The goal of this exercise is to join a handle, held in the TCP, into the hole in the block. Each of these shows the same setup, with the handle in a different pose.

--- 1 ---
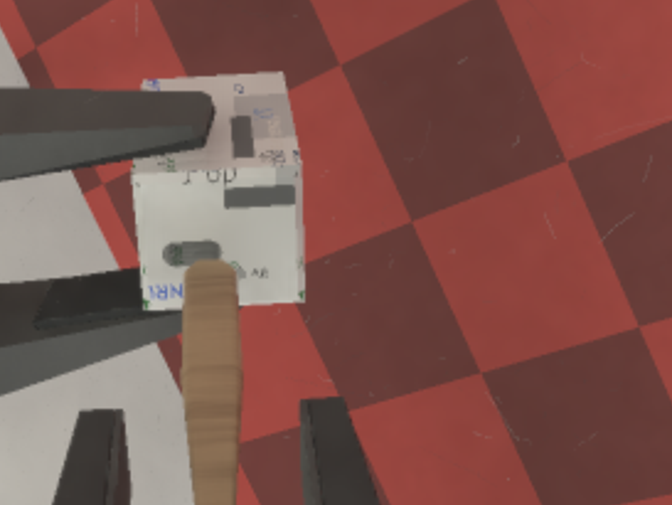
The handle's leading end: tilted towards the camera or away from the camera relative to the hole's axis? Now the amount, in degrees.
0 deg
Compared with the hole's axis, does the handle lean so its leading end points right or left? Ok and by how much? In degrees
0 deg
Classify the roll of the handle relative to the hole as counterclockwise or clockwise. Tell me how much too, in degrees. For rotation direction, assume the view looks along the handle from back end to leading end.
0 deg
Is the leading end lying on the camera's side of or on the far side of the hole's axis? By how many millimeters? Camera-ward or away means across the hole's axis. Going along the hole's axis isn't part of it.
Far side, 2.1 mm
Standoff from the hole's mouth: 0.2 mm

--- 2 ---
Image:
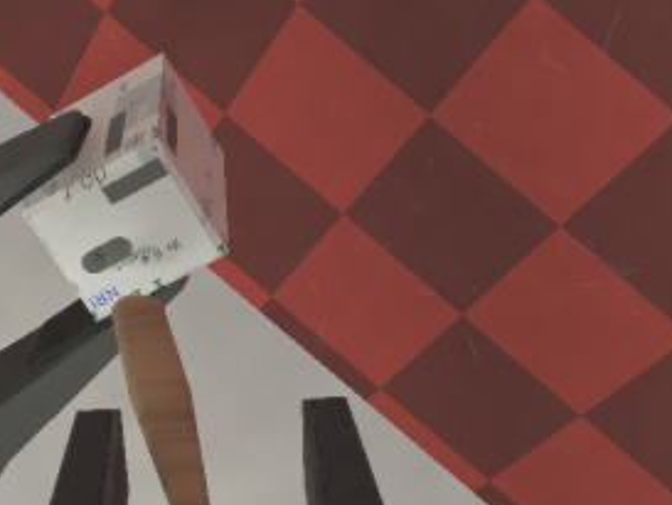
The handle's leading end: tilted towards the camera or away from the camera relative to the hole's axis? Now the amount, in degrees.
Away, 7 deg
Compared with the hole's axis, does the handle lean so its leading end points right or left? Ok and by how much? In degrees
Left, 7 deg
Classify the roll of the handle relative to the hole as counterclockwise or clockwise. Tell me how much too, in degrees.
Clockwise, 30 deg
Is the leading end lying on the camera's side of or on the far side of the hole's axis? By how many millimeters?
Far side, 1.4 mm
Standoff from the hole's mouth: 13.4 mm

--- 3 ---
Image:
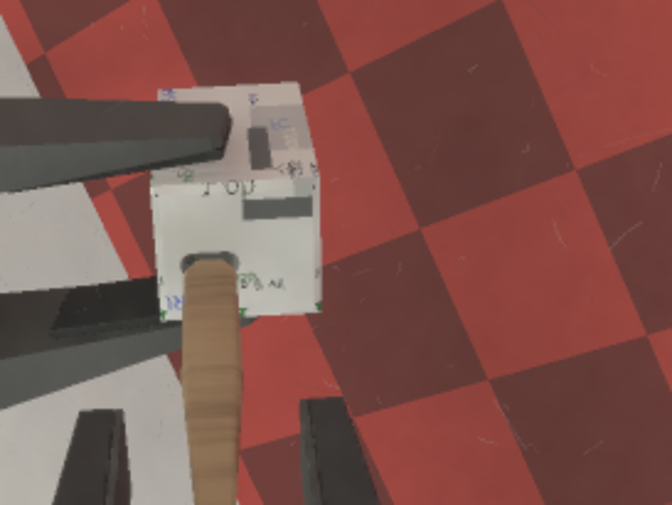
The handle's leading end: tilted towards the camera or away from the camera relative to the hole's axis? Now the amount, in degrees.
0 deg
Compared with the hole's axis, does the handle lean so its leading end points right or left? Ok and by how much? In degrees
0 deg
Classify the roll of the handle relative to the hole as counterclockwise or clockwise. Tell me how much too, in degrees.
0 deg
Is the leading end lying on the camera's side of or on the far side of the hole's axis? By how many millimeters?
0.0 mm
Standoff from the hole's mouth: 0.2 mm

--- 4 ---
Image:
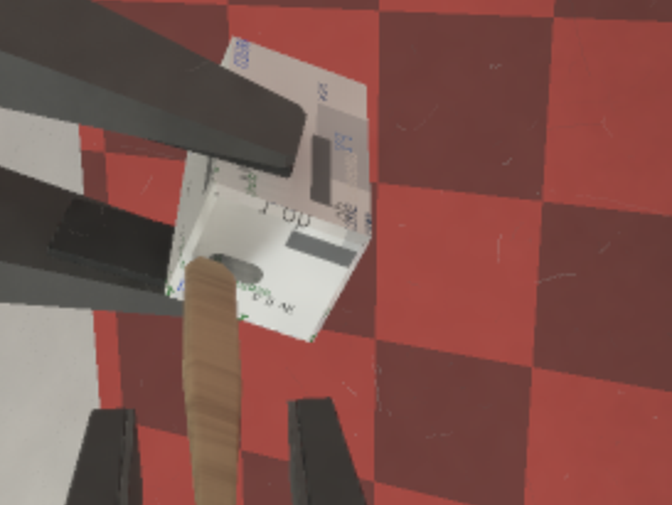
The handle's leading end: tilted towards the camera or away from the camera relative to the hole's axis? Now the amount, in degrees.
Away, 12 deg
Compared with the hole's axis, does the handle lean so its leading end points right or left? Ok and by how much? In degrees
Left, 4 deg
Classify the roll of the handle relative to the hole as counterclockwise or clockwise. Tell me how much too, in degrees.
Clockwise, 1 deg
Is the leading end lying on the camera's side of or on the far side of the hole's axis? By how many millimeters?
Camera's side, 0.6 mm
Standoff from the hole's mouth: 0.4 mm
